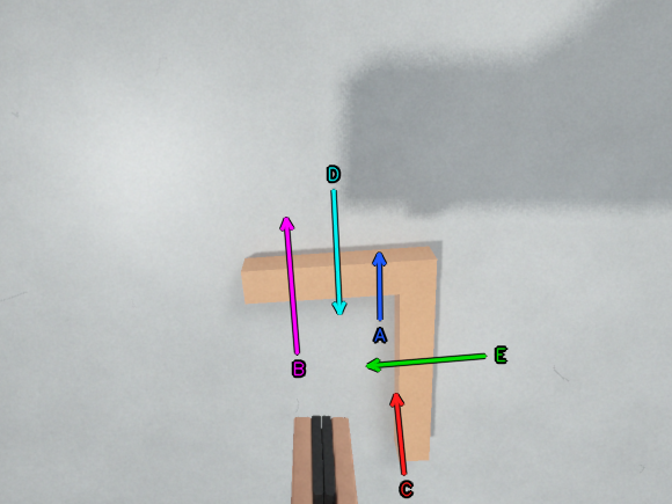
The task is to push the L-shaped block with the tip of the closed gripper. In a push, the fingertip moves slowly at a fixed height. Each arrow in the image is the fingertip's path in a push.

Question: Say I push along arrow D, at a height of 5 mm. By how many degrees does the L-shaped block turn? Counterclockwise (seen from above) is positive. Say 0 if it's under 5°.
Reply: 13

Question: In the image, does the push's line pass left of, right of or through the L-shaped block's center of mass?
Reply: Left of it

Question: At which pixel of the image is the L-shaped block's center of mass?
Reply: (379, 330)

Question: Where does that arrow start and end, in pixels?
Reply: From (333, 190) to (339, 312)
